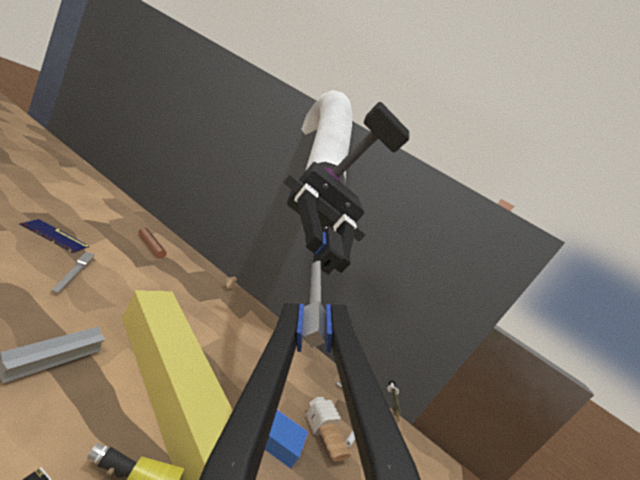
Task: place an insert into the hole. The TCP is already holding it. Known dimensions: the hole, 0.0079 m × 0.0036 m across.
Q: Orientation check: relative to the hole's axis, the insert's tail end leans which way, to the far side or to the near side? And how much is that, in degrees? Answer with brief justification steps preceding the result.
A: If it were straight, the insert would be seen about 27° from end-on
It's seen about 27° from end-on
Its tail end leans 27 - 27 = 0°
Final answer: 0°
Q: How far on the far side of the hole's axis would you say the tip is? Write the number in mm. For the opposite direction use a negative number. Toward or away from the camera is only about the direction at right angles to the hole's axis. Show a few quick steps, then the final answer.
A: Tip at (316, 263), hole at (327, 263)
Gap along the axis ≈ 12.0 mm
Pushed straight in, it lands at (316, 256)
Its miss has a component of 7.4 px to the near side
Scale that way ≈ 1.17 px/mm
Offset = 7.4 / 1.17 = 6.3 mm
Final answer: -6.3
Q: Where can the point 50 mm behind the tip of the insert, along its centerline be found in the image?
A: (315, 302)
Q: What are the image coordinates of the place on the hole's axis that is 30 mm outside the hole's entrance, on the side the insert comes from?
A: (327, 283)
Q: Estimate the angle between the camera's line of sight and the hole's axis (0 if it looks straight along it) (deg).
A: 27°
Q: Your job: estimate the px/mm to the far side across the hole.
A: 1.2
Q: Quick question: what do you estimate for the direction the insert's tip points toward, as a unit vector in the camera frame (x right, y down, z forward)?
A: [0.00, -0.39, 0.92]
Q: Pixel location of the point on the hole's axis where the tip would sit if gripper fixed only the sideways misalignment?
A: (327, 271)
